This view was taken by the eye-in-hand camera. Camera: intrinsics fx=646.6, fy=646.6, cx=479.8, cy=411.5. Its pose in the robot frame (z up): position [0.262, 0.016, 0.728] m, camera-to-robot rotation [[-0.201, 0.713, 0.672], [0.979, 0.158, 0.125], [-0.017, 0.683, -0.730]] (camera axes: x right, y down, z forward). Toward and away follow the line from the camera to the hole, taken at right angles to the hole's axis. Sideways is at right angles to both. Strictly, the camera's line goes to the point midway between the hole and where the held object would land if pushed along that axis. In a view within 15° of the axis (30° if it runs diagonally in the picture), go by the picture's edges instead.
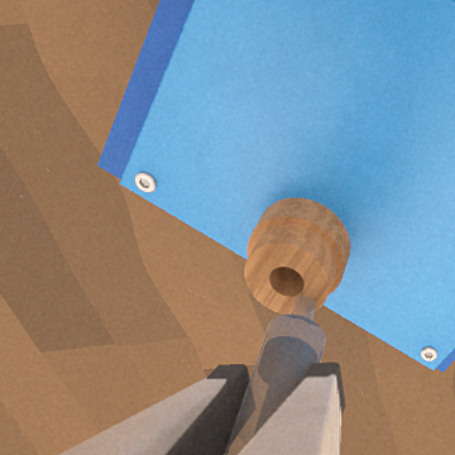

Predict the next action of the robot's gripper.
Tilt the held object's rear end 3.3° to the left and 6.7° nearer to the camera, pivoting on its tip. Shift the held object 6.2 mm to the left and 3.1 mm nearer to the camera. Then guide it straight in.
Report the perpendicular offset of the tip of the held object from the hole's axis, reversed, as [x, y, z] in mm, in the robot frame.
[-4.8, -5.0, 0.0]
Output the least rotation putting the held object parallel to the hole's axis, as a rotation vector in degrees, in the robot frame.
[1, -7, 0]
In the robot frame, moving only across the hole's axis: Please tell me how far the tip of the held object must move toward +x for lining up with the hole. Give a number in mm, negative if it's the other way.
-4.8
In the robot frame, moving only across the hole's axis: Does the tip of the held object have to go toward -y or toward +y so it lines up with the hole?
-y
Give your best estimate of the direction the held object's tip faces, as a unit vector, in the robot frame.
[-0.13, -0.02, -0.99]
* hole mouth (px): [286, 281]
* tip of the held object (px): [306, 302]
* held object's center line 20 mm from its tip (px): [290, 358]
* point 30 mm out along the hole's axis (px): [254, 356]
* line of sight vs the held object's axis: 43.6°
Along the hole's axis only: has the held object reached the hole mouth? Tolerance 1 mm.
yes
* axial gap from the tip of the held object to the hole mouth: 0.4 mm
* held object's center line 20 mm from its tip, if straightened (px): [288, 350]
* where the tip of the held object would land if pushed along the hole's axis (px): [306, 301]
